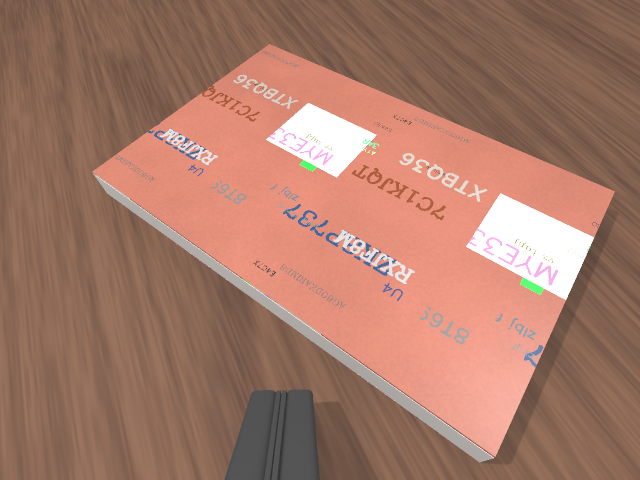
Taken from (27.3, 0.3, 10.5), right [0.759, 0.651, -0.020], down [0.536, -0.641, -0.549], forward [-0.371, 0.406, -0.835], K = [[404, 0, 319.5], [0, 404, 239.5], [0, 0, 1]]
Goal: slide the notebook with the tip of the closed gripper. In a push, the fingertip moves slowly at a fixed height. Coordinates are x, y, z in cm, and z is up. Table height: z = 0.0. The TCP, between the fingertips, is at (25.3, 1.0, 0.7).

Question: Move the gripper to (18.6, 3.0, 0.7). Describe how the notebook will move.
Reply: It slides, and turns clockwise by about 10° (seen from above).

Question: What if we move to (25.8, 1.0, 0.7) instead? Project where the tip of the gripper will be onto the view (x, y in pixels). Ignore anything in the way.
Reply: (299, 426)
